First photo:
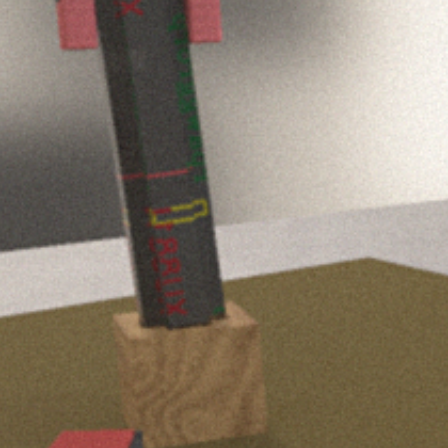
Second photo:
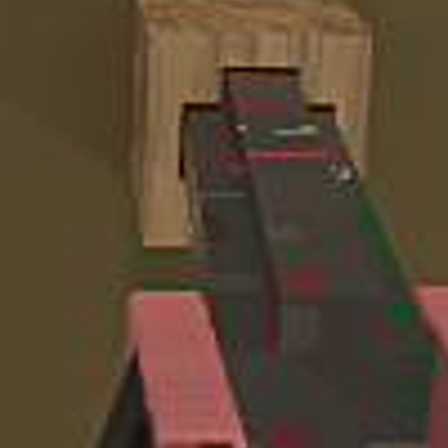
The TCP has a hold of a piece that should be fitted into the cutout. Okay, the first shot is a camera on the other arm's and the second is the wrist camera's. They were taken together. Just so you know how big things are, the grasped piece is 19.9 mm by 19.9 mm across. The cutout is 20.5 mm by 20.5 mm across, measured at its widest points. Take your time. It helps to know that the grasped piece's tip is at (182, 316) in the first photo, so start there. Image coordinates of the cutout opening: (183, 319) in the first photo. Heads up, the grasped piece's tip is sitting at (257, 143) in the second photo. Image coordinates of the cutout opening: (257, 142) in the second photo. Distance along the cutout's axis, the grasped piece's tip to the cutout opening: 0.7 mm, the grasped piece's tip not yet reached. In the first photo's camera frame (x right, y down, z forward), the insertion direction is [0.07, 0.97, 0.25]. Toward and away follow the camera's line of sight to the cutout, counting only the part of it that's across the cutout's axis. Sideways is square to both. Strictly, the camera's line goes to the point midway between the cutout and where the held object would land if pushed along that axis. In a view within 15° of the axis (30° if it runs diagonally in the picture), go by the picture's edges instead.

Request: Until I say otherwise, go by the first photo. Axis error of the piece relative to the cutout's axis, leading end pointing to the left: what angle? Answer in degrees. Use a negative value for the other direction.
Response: -3
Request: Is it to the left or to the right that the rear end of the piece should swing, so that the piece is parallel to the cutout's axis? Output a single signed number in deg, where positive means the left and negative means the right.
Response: -3
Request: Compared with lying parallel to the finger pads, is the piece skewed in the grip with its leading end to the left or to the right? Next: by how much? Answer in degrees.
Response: 4° right
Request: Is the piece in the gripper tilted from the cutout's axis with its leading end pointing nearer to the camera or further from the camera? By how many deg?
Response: 0°
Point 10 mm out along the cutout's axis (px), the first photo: (179, 278)
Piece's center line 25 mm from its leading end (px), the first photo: (167, 214)
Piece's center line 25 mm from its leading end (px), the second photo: (273, 204)
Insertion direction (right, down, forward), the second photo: [0.02, -0.27, 0.96]
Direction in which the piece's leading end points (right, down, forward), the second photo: [0.07, -0.27, 0.96]
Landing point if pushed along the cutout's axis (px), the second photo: (256, 141)
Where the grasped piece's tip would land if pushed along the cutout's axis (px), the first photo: (182, 319)
